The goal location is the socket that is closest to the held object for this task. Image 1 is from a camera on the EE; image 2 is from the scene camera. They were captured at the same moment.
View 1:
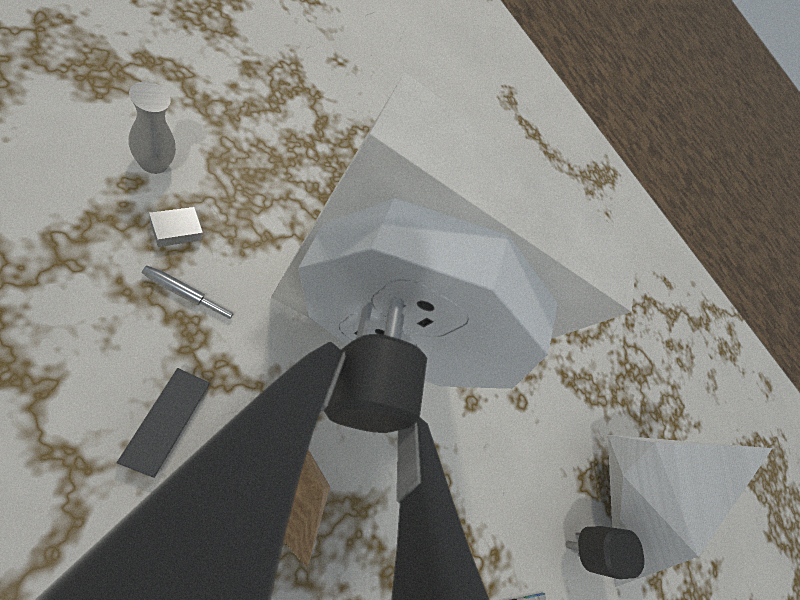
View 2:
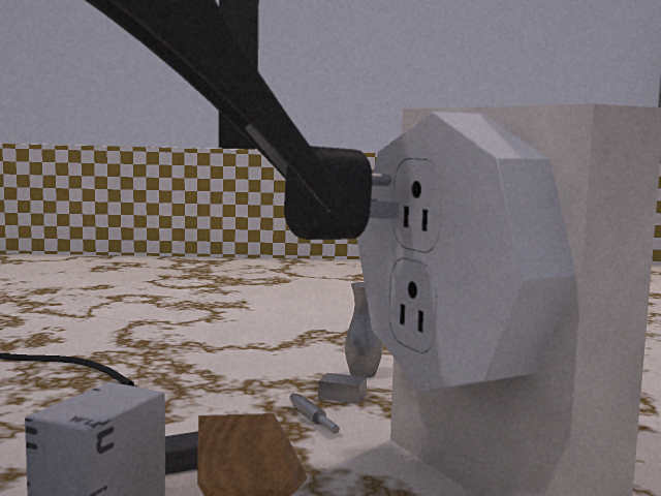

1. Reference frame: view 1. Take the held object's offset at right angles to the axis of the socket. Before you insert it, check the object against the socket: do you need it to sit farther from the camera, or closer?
Farther

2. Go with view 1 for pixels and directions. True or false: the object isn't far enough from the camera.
True

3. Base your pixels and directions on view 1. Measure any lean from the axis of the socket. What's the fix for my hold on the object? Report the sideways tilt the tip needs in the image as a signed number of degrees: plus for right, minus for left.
11°

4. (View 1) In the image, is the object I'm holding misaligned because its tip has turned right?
No

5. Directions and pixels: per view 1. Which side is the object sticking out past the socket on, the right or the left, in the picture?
left

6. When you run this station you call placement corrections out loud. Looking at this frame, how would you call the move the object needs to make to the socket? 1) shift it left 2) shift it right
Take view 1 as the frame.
2
